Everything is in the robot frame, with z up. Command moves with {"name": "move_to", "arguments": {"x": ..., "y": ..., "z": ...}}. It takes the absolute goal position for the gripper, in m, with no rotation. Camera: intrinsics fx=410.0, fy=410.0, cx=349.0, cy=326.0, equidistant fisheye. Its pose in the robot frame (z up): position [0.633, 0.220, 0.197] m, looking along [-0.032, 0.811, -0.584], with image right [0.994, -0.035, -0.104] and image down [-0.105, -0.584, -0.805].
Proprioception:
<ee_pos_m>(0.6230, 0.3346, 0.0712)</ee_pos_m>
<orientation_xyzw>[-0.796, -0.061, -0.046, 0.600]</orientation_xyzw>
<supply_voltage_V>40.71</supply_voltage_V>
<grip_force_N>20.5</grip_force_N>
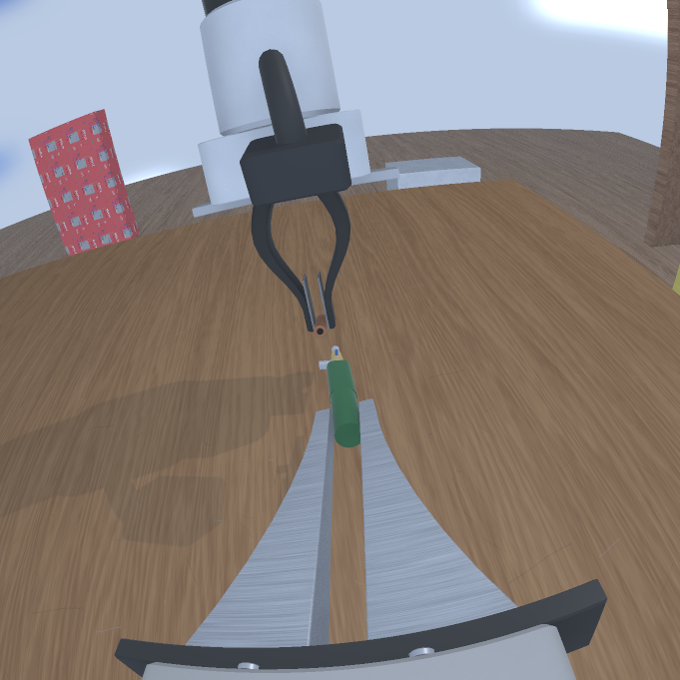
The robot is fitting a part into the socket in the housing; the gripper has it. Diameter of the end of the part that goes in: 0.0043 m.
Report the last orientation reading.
[-0.796, -0.061, -0.046, 0.600]

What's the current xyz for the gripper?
(0.6230, 0.3346, 0.0712)
